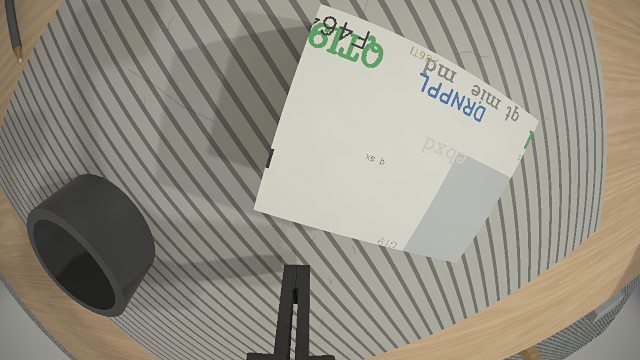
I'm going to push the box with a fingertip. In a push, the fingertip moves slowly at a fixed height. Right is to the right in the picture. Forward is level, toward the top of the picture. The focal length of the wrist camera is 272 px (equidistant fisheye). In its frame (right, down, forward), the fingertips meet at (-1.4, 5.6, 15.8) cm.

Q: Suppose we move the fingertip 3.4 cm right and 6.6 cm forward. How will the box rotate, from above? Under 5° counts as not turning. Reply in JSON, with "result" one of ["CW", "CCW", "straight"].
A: {"result": "straight"}
